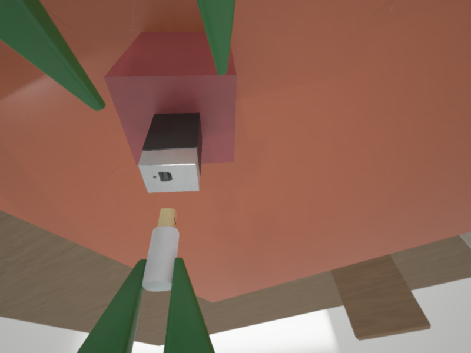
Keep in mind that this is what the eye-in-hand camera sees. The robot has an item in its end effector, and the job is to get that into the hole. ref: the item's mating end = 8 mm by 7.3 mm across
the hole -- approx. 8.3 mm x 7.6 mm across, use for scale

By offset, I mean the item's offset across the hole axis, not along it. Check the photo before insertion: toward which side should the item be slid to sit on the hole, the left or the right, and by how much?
The left, 5.6 mm
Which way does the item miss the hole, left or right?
right
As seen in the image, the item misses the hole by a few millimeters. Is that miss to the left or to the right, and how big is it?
To the right, 5.6 mm
